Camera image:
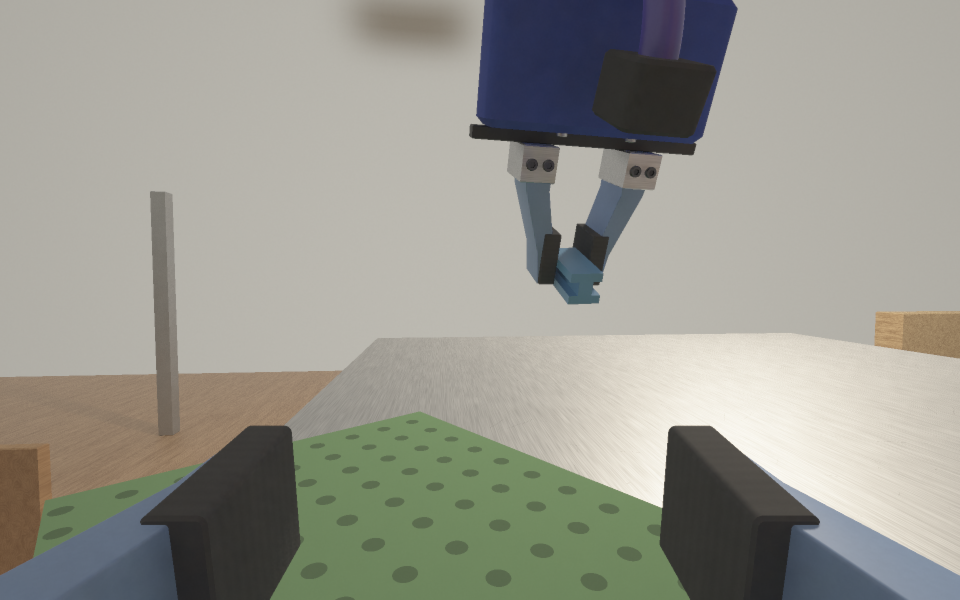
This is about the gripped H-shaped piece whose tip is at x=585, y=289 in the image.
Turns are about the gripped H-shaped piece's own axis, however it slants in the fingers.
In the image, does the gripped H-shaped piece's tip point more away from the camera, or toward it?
toward
